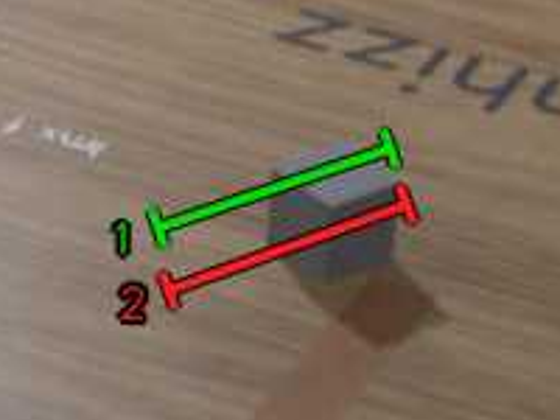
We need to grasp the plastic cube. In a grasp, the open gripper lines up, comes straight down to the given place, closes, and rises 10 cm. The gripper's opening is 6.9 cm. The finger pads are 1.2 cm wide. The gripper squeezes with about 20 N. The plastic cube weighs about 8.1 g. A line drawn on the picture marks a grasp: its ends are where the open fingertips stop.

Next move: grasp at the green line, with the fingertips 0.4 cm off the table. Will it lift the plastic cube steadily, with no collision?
No.
